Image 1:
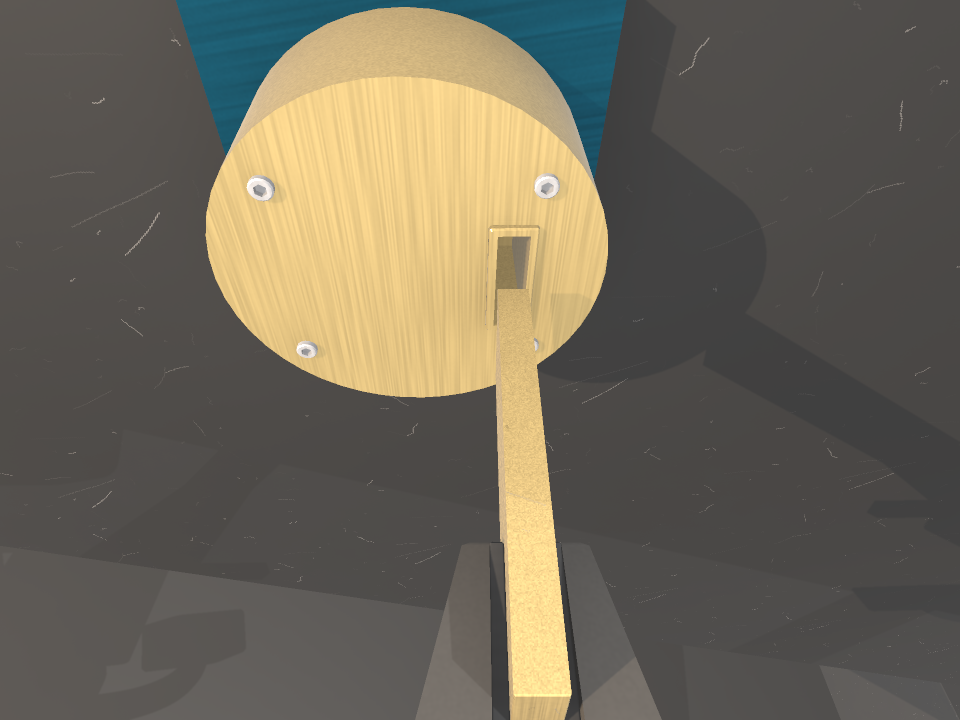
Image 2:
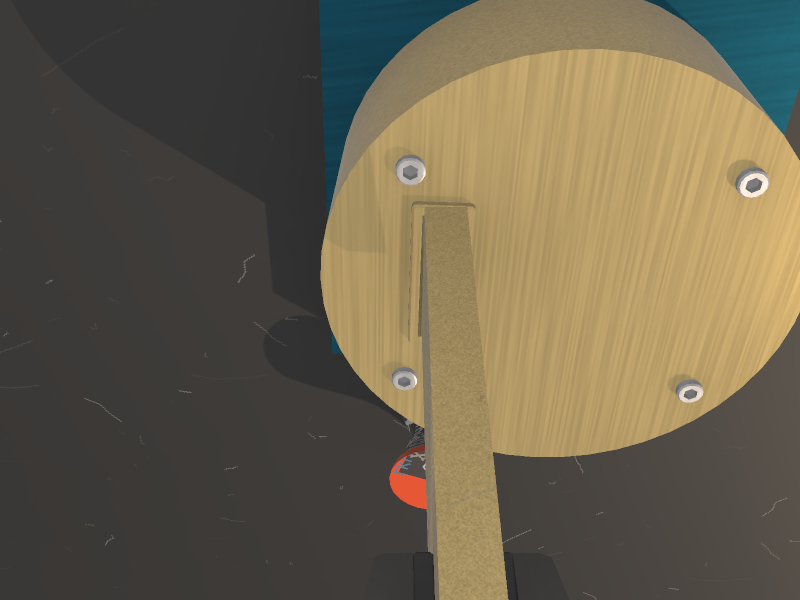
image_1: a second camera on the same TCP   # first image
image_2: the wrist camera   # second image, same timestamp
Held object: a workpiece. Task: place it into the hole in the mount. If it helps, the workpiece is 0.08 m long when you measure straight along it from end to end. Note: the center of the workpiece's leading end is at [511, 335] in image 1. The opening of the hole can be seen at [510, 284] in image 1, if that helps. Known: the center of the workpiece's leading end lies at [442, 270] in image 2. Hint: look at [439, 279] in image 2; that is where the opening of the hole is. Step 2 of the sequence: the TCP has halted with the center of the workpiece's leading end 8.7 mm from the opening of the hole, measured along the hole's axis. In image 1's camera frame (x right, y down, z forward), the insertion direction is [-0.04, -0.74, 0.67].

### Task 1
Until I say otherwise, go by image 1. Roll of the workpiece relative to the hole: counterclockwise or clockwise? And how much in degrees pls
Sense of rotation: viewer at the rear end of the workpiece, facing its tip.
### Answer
1 degree counterclockwise
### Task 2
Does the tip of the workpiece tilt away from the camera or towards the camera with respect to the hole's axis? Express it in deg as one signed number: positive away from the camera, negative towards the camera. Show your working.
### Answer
If it were straight, the workpiece would be seen about 46° from end-on
It's seen about 39° from end-on
Its rear end leans 46 - 39 = 7° towards the camera, so its tip points away from the camera
Final answer: +7
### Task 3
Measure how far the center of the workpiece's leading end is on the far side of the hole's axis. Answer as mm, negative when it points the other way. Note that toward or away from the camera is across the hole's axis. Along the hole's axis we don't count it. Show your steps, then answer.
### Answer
Image 1: tip at [511, 335], hole at [510, 284]
Image 2: tip at [442, 270], hole at [439, 279]
Let g be the gap along the axis, d the offset away from image 1's camera, and s the offset to the right in image 1
s ≈ -1.3 mm
In image 1 it looks 11.5 mm out along the axis: 0.65 g + 0.76 d + 0.01 s = 11.5
In image 2 it looks -1.5 mm out along the axis: 0.56 g - 0.82 d + 0.09 s = -1.5
Solving: g = 8.8 mm, d = 7.7 mm
Final answer: +7.7
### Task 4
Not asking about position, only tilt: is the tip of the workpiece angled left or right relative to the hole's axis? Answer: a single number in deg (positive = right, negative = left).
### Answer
+2
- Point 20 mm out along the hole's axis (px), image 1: [518, 347]
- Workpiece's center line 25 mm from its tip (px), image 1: [516, 416]
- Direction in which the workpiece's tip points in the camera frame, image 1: [0.00, -0.67, 0.75]
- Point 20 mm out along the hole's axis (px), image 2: [439, 350]
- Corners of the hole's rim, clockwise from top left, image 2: [422, 215], [464, 216], [455, 338], [417, 336]
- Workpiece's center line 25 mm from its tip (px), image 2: [449, 382]
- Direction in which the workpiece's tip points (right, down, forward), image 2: [0.00, -0.67, 0.75]
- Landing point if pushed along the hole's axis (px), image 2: [443, 242]
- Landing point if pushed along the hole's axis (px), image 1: [508, 309]
